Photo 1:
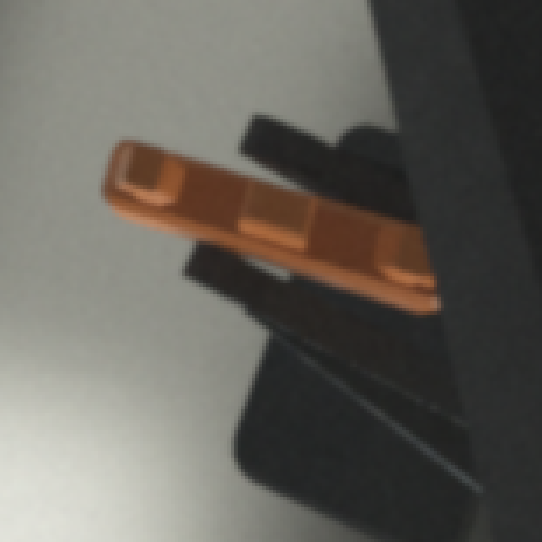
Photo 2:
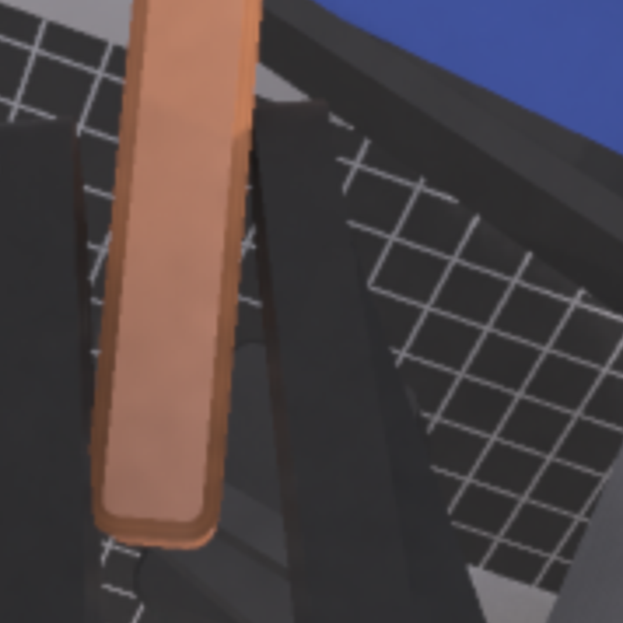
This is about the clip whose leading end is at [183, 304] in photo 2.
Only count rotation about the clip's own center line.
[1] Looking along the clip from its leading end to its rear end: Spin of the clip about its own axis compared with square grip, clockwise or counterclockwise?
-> Counterclockwise
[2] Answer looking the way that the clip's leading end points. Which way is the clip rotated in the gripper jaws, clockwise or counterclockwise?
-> Clockwise
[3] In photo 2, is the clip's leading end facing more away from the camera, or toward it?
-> Away
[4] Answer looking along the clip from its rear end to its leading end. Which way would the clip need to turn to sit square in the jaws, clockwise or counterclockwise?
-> Counterclockwise
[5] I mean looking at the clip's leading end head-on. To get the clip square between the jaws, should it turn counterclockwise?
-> No
